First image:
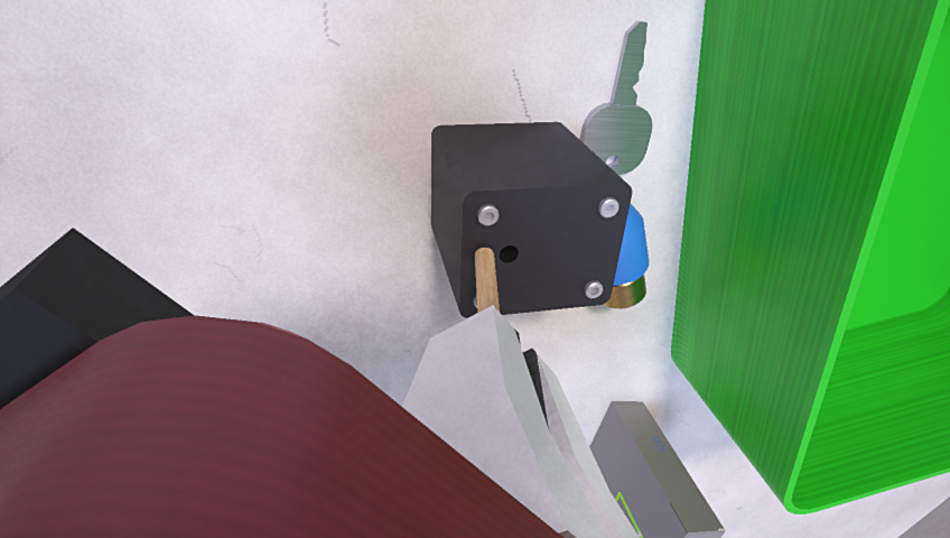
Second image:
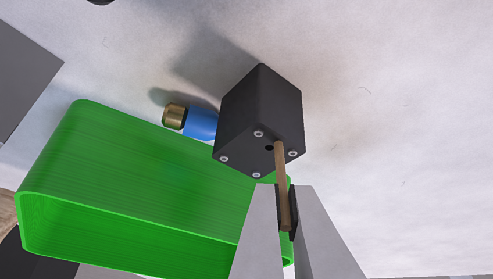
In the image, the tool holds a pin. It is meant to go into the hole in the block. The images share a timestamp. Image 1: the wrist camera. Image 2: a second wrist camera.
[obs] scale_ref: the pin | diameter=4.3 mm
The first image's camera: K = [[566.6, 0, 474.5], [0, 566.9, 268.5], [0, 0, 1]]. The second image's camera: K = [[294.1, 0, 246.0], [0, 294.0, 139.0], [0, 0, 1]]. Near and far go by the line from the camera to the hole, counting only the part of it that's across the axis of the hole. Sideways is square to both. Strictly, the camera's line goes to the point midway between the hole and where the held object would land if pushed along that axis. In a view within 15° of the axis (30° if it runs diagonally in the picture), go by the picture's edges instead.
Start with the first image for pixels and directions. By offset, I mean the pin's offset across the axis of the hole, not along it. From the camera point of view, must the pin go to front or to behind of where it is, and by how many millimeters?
To behind, 3 mm

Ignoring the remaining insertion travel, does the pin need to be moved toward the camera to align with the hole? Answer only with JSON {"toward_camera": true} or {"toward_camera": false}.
{"toward_camera": false}

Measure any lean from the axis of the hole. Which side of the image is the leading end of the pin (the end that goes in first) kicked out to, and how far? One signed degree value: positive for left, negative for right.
-12°

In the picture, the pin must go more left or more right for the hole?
More right

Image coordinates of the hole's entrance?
(508, 254)

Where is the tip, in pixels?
(484, 255)

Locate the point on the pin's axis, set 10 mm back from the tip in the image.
(486, 283)

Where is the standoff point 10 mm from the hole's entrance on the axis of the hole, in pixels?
(521, 277)

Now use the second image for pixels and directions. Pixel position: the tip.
(278, 143)

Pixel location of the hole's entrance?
(269, 147)

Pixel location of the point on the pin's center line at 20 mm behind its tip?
(280, 173)

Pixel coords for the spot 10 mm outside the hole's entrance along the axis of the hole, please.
(268, 164)

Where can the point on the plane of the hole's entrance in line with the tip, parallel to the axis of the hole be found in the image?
(278, 142)

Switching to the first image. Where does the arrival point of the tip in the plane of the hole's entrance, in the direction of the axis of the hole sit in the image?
(483, 253)

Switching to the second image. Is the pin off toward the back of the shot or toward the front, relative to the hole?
Toward the front

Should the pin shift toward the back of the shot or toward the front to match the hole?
Toward the back
